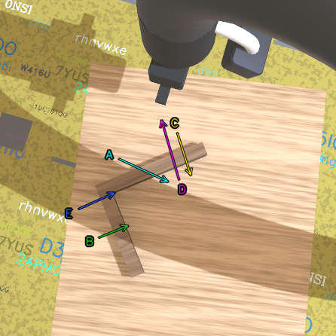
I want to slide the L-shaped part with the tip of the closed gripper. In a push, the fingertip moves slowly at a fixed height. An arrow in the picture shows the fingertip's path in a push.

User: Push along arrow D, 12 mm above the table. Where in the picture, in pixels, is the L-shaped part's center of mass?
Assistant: (139, 197)

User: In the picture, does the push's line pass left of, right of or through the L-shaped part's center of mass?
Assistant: Right of it

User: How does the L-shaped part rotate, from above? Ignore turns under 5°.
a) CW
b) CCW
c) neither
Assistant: b
